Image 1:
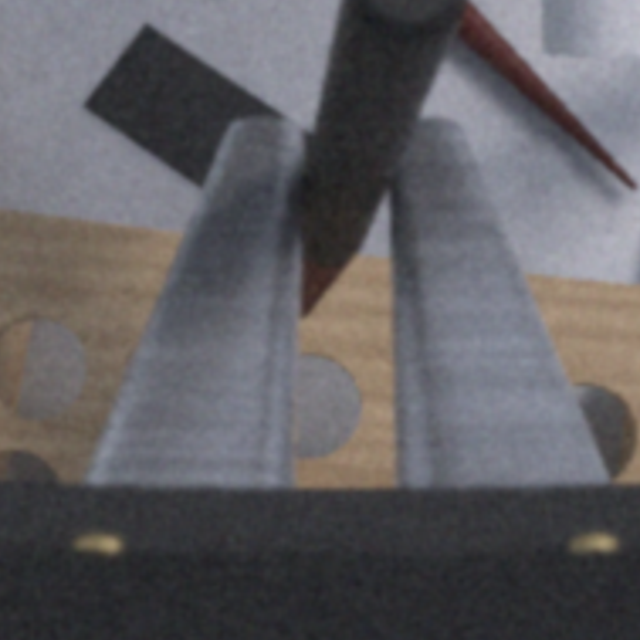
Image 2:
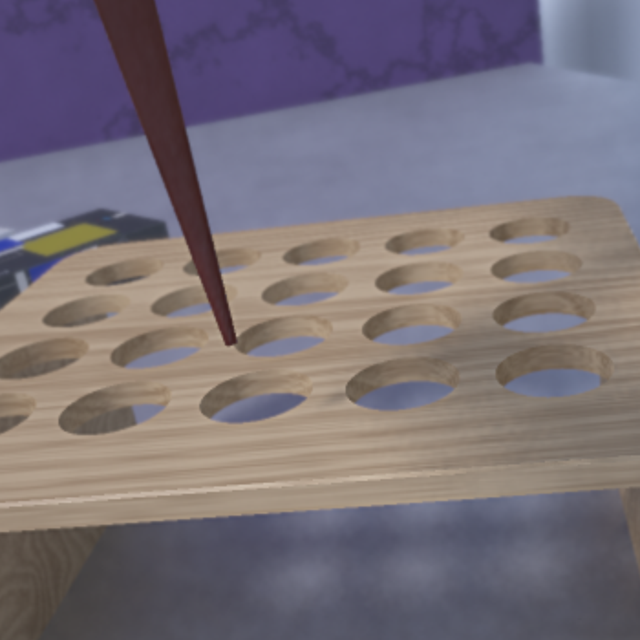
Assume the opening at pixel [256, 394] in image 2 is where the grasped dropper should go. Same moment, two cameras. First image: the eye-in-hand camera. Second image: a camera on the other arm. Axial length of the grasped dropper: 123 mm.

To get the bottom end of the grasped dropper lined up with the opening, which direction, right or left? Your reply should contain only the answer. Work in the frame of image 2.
Right
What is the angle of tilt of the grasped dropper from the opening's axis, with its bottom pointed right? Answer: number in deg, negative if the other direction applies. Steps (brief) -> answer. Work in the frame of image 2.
Bottom at (231, 343)
30 mm back along its center line: (153, 90)
If it were straight, that would be at (174, 86)
The difference has a component of 22.2 px left
At about 9.62 px/mm, that's 22.2 / 9.62 = 2.3 mm
Its upper end leans asin(2.3 / 30) = 4° that way, so its bottom points right
Answer: 4
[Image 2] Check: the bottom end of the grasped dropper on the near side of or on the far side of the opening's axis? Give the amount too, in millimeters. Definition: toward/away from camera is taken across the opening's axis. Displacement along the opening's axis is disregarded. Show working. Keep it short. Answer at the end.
Bottom at (231, 343), opening at (256, 394)
Gap along the axis ≈ 12.5 mm
Pushed straight in, it lands at (251, 435)
Its miss has a component of 38.3 px to the near side
Scale that way ≈ 3.44 px/mm
Offset = 38.3 / 3.44 = 11.1 mm
Answer: 11.1 mm to the near side
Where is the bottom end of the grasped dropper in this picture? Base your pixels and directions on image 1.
(302, 313)
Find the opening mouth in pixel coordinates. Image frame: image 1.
(307, 405)
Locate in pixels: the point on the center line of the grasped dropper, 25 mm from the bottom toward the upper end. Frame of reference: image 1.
(313, 280)
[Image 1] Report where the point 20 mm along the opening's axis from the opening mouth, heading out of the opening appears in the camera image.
(304, 390)
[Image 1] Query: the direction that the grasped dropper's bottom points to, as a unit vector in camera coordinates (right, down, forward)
[-0.08, 0.35, 0.93]
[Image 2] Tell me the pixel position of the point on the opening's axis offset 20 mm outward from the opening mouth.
(226, 254)
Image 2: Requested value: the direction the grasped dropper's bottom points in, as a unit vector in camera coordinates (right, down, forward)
[0.21, 0.90, 0.39]
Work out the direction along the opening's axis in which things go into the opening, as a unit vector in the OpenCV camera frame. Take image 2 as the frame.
[0.13, 0.91, 0.39]
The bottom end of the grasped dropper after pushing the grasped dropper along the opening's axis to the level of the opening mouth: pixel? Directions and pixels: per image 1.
(305, 327)
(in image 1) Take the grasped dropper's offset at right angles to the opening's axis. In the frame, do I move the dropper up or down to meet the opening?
down
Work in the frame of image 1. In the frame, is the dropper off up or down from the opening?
up
